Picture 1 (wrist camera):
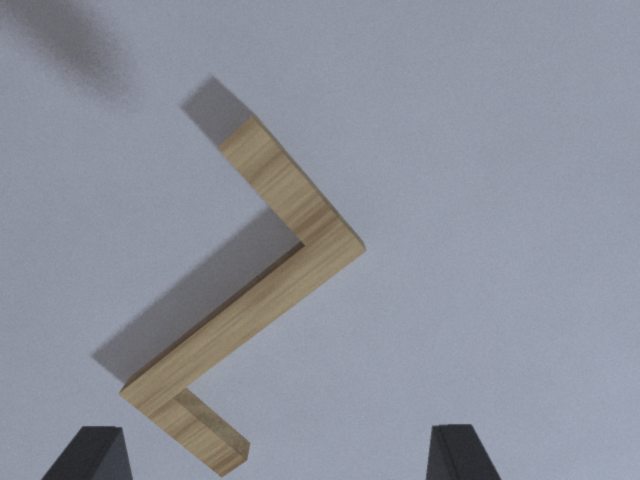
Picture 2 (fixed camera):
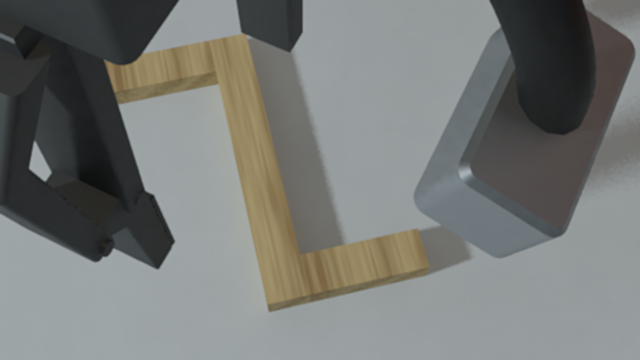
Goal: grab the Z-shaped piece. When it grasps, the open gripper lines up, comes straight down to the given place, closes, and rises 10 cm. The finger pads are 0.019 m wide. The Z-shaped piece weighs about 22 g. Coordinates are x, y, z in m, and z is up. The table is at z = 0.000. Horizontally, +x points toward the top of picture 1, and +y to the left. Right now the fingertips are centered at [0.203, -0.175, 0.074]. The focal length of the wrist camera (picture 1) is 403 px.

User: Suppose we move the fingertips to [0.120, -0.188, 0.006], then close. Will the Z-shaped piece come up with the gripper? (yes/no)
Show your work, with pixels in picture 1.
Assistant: Open fingertips: [244, 467] and [403, 466]
Their height above the table: 0.006 m
Way in: a finger hits the Z-shaped piece at [241, 461].
Answer: no

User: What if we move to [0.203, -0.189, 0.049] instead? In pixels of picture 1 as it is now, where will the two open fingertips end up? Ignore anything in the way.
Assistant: [208, 390] and [452, 388]

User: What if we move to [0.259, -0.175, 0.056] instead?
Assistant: [125, 225] and [429, 224]

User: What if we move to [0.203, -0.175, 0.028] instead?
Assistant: [184, 350] and [395, 349]

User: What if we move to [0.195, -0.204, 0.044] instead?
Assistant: [258, 397] and [487, 396]
